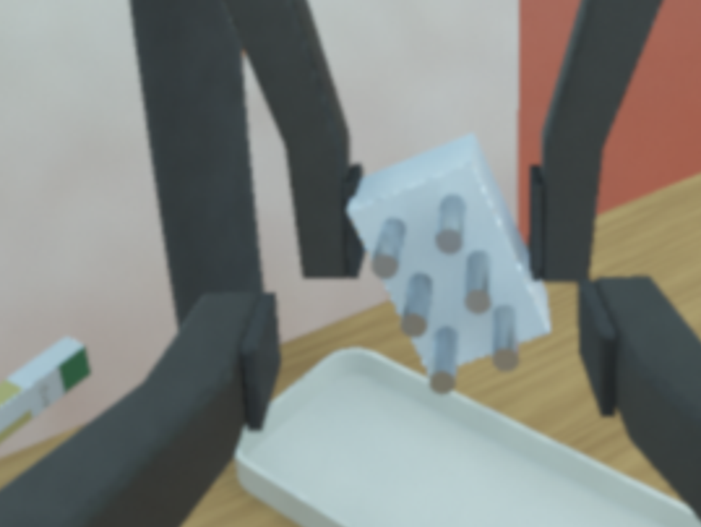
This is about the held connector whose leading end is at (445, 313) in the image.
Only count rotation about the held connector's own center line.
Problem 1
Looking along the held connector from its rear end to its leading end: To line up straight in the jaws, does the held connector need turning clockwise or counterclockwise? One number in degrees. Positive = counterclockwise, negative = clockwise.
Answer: 23.2
